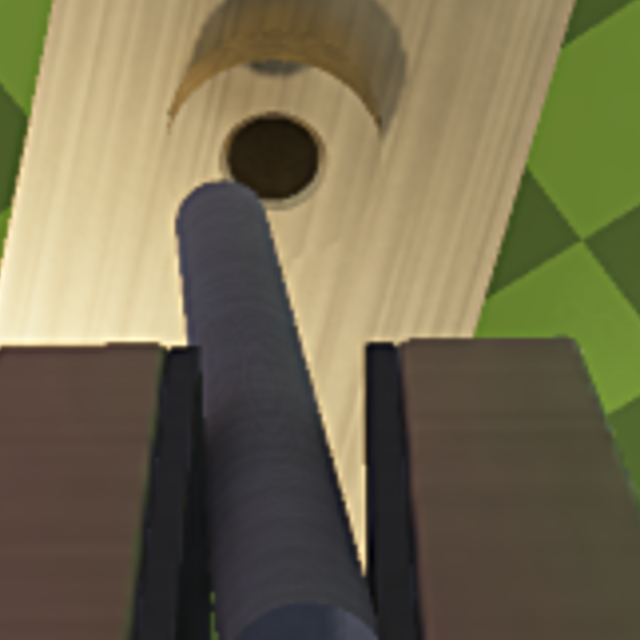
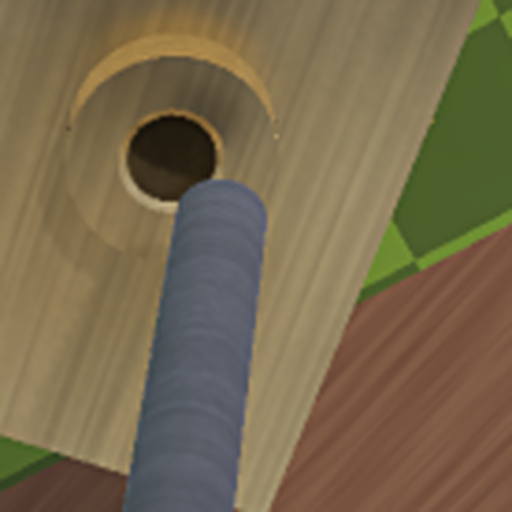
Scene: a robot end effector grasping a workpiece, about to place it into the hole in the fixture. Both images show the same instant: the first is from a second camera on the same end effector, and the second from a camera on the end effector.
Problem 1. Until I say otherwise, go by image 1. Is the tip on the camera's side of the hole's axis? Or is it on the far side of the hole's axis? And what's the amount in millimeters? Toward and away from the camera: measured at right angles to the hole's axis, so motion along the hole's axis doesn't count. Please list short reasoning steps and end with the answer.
Image 1: tip at [221, 225], hole at [273, 162]
Image 2: tip at [221, 219], hole at [171, 161]
Let g be the gap along the axis, d the offset away from image 1's camera, and s the offset to the right in image 1
s ≈ -2.9 mm
In image 1 it looks 3.8 mm out along the axis: 0.4 g + 0.92 d + 0.02 s = 3.8
In image 2 it looks 3.6 mm out along the axis: 0.31 g - 0.93 d - 0.18 s = 3.6
Solving: g = 9.8 mm, d = -0.1 mm
Answer: 0.1 mm to the camera's side

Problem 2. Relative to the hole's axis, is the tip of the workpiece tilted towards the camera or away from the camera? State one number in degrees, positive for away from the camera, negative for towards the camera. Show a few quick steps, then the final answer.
If it were straight, the workpiece would be seen about 25° from end-on
It's seen about 13° from end-on
Its rear end leans 25 - 13 = 12° towards the camera, so its tip points away from the camera
Answer: 12

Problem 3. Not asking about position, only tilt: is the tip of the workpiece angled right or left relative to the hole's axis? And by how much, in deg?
4 degrees left
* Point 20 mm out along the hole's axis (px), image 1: [268, 304]
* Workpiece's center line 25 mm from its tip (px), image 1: [242, 341]
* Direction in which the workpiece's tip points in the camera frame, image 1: [0.02, -0.25, 0.97]
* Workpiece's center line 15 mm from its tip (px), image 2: [200, 358]
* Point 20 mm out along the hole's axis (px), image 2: [174, 271]
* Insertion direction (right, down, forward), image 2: [0.09, -0.44, 0.89]
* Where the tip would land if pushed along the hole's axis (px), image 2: [216, 168]
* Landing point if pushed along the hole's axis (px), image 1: [226, 159]

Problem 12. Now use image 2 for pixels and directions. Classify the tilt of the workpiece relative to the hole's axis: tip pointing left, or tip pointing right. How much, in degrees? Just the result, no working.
6 degrees right
